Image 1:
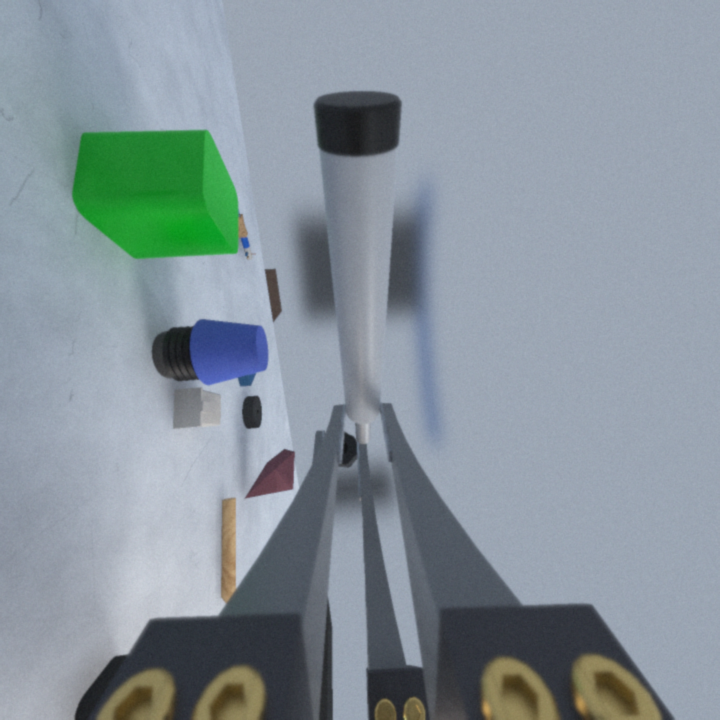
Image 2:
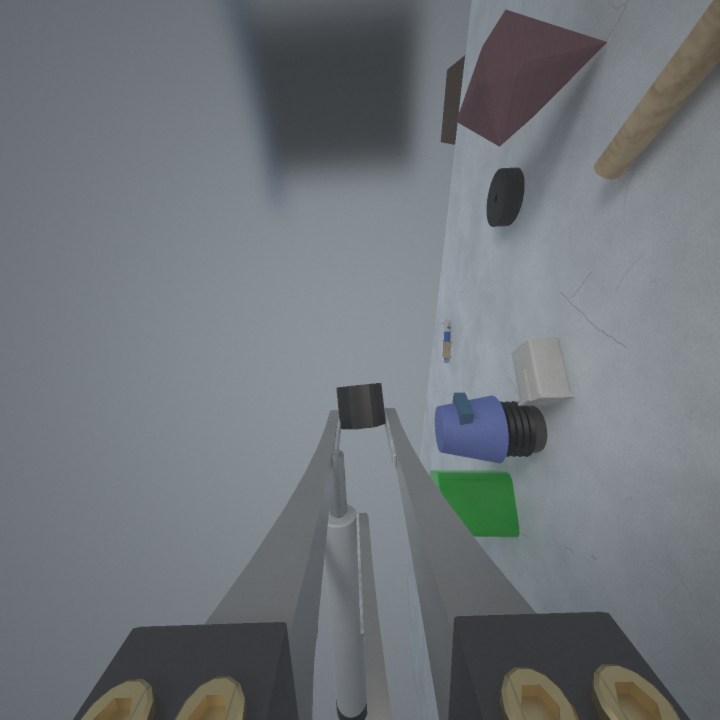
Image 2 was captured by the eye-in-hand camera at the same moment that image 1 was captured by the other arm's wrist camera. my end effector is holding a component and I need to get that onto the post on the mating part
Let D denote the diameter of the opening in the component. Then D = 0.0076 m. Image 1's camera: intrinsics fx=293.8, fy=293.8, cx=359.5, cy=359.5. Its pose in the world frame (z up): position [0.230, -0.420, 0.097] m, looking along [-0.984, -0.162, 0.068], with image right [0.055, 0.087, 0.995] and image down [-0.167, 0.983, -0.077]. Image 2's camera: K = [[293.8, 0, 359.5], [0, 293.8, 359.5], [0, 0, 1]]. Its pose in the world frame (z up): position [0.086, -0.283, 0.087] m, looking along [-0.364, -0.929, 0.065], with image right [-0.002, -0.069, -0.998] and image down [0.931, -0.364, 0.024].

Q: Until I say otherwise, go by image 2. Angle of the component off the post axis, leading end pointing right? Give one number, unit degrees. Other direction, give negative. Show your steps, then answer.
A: Leading end at (363, 425)
10 mm back along its center line: (360, 400)
If it were straight, that would be at (361, 401)
The difference has a component of 1.0 px left
At about 2.54 px/mm, that's 1.0 / 2.54 = 0.4 mm
Its back end leans asin(0.4 / 10) = 2° that way, so its leading end points right
Answer: +2
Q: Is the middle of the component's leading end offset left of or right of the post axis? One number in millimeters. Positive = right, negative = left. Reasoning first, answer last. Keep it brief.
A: Leading end at (363, 425), post at (334, 451)
Gap along the axis ≈ 10.1 mm
Pushed straight on, it lands at (364, 449)
Its miss has a component of 30.0 px right
Scale that way ≈ 2.5 px/mm
Offset = 30.0 / 2.5 = 12.0 mm
Answer: +12.0
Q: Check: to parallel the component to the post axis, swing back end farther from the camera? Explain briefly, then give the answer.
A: If it were straight, the component would be seen about 68° from end-on
It's seen about 83° from end-on
Its back end leans 83 - 68 = 15° farther from the camera, so its leading end points closer to the camera
Answer: no
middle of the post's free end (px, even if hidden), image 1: (363, 438)
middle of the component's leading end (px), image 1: (340, 447)
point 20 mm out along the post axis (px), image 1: (363, 454)
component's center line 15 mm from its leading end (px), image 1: (343, 451)
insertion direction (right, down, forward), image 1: [-0.02, -0.65, -0.76]
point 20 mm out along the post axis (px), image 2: (330, 403)
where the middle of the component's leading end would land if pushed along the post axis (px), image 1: (339, 439)
